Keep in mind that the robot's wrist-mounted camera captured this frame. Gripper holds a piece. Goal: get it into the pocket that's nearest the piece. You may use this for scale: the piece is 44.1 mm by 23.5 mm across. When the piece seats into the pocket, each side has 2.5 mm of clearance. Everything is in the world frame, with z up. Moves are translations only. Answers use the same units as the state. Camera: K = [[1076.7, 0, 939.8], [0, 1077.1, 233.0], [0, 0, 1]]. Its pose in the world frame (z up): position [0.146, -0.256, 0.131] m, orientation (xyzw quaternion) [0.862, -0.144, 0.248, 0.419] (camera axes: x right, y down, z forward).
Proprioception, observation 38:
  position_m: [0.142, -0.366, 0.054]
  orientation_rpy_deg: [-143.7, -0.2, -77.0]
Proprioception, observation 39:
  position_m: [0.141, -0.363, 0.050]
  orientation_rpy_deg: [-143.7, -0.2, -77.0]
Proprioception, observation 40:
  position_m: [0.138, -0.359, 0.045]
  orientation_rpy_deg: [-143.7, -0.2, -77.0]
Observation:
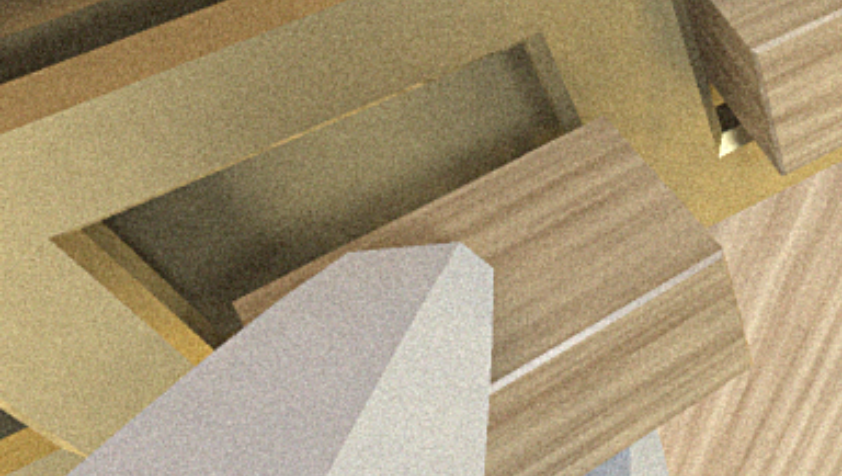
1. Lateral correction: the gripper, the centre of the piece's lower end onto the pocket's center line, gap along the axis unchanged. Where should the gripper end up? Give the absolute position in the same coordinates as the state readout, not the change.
[0.132, -0.354, 0.045]

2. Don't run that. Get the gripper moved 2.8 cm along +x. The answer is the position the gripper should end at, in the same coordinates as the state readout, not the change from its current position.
[0.166, -0.359, 0.045]

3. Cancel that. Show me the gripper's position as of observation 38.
[0.142, -0.366, 0.054]
